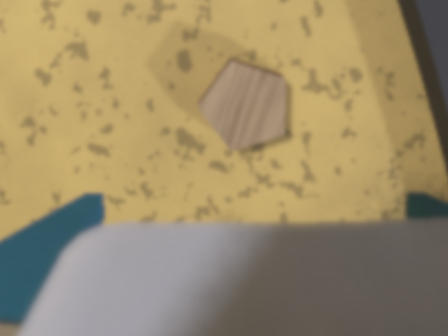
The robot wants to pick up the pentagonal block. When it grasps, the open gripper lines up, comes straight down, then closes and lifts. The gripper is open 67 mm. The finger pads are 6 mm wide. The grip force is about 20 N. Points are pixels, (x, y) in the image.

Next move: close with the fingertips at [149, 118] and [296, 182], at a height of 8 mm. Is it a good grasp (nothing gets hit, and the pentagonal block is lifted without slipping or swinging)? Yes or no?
No
